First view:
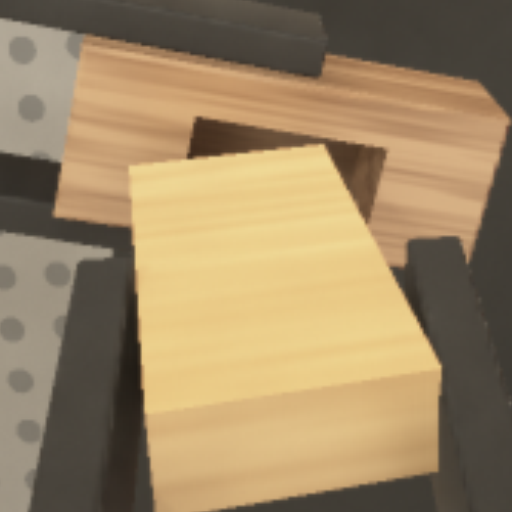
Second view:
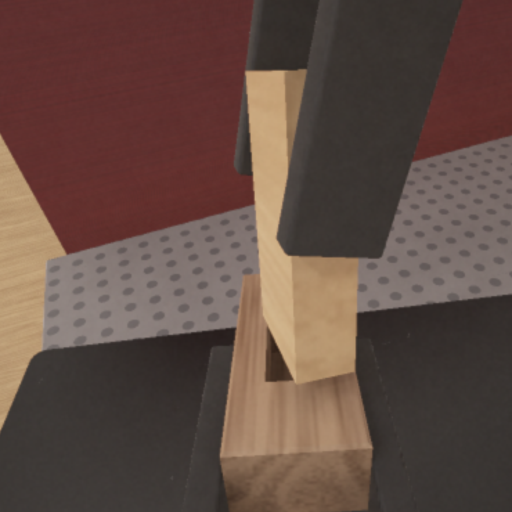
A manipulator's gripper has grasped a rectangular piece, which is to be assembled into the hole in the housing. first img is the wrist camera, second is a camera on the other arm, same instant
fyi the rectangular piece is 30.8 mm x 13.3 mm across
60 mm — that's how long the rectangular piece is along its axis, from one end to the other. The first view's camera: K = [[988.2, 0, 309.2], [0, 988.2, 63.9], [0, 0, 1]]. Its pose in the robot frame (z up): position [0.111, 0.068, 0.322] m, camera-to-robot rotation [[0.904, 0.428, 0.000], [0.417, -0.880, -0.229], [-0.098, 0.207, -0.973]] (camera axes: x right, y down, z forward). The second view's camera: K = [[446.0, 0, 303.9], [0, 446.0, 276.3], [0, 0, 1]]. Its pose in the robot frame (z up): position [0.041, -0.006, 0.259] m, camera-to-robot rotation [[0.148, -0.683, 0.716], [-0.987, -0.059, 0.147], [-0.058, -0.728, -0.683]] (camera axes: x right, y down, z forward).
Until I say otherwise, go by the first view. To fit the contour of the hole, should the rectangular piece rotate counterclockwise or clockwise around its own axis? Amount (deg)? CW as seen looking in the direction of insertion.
Clockwise, 14.7°
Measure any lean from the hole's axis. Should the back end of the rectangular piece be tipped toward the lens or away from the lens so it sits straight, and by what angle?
Toward the lens, 1.9°
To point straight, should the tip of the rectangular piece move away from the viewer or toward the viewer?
away
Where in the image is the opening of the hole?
(283, 174)
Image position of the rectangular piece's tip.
(230, 192)
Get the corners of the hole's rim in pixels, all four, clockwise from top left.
(195, 116), (388, 148), (367, 229), (178, 200)
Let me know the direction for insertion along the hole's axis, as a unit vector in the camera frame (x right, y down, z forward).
[-0.11, -0.30, 0.95]
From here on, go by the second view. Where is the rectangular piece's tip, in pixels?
(304, 340)
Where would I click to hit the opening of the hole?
(294, 337)
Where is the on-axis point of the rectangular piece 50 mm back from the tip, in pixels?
(298, 124)
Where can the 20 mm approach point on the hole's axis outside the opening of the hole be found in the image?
(291, 272)
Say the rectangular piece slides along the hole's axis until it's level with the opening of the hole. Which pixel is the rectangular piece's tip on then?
(304, 358)
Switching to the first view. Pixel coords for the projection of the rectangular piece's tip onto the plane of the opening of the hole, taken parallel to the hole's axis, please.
(229, 178)
